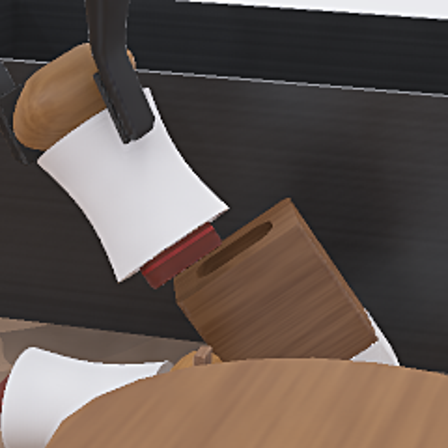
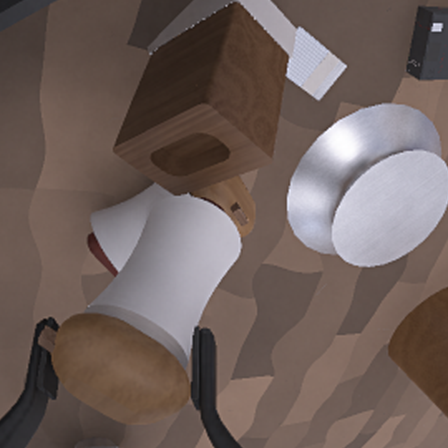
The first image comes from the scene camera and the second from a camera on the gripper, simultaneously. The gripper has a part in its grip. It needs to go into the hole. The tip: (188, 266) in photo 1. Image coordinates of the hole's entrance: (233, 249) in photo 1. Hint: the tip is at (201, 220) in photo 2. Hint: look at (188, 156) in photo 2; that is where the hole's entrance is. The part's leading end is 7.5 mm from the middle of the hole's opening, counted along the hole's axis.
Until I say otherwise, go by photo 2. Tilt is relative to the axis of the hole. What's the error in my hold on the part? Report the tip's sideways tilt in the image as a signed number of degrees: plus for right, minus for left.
14°
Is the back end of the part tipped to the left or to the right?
left
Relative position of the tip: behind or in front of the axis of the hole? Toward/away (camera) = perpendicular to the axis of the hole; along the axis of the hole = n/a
Behind
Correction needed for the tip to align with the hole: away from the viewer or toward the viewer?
Toward
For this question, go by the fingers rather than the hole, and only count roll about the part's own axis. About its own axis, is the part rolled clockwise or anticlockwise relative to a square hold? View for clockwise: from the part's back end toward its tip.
Clockwise
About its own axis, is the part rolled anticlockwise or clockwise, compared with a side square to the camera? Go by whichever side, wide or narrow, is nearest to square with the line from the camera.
Clockwise
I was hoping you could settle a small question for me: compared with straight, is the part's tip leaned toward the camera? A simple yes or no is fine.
No
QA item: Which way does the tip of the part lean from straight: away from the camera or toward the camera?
The tip leans 10° away from the camera.
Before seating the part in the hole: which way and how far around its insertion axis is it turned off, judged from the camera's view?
counterclockwise 25°
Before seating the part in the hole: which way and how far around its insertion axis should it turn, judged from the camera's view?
clockwise 25°
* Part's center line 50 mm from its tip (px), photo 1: (70, 91)
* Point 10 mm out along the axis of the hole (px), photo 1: (211, 217)
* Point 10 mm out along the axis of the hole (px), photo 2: (179, 189)
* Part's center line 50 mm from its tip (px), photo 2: (114, 377)
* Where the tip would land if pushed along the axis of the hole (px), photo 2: (206, 197)
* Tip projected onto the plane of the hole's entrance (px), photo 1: (206, 291)
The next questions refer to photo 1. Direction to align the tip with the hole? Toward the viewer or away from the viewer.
Away
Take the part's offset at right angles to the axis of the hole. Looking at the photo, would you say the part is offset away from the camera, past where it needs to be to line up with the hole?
No
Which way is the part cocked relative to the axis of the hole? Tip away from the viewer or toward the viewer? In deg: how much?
Toward, 17°
